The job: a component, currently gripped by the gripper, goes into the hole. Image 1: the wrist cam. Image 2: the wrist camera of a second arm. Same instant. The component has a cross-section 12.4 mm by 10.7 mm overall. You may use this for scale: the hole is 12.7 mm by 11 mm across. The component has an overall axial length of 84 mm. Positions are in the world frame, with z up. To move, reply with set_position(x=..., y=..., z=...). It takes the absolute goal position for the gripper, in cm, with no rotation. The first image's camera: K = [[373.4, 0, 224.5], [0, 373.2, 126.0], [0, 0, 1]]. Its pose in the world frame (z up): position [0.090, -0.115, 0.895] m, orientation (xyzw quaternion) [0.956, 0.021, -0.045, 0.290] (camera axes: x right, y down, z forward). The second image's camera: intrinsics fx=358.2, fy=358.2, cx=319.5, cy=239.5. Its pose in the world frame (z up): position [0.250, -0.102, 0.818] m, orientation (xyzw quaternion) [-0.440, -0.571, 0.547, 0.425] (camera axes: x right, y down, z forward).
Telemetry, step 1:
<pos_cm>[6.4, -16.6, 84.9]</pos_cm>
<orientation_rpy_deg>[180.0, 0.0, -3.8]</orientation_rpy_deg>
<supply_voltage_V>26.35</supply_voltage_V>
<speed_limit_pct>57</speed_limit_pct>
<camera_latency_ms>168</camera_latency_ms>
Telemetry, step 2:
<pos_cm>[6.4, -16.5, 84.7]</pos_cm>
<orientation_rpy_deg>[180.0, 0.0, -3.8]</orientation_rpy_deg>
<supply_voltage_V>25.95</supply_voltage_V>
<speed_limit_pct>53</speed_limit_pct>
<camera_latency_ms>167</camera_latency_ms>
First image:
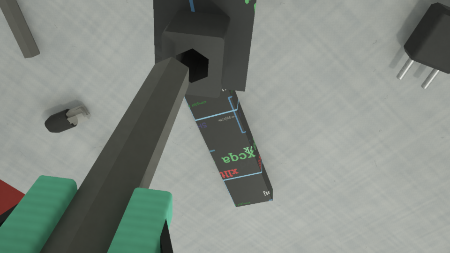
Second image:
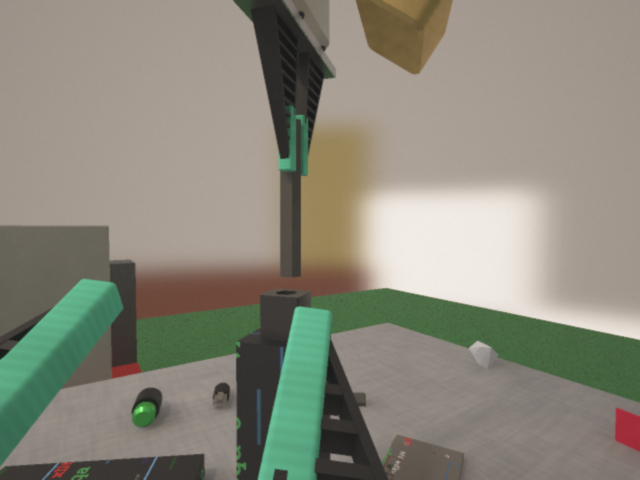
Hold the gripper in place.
set_position(x=6.4, y=-16.5, z=84.7)

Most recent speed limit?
53%
